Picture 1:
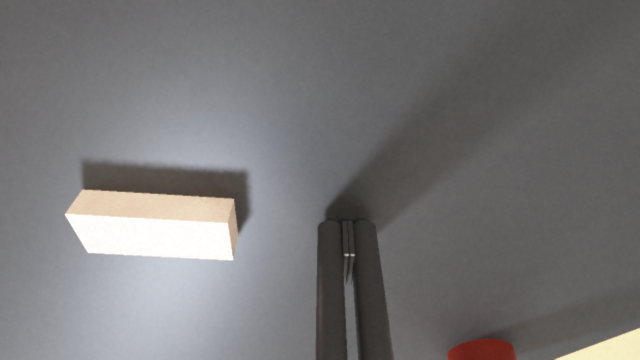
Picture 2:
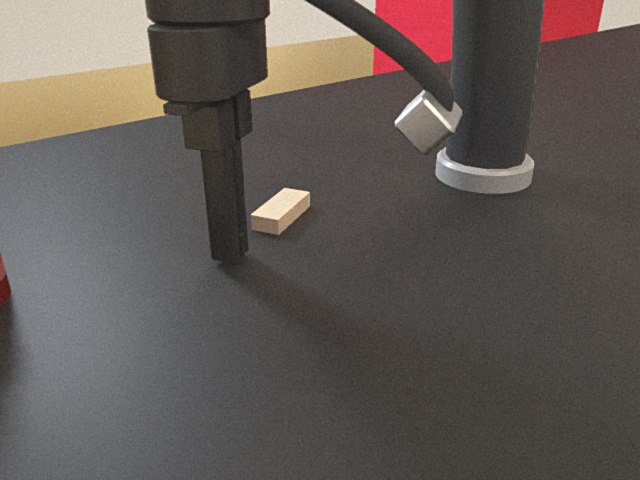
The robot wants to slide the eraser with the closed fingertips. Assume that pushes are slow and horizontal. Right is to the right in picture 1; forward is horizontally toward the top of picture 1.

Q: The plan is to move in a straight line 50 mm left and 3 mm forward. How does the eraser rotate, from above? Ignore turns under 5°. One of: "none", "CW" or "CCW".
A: none
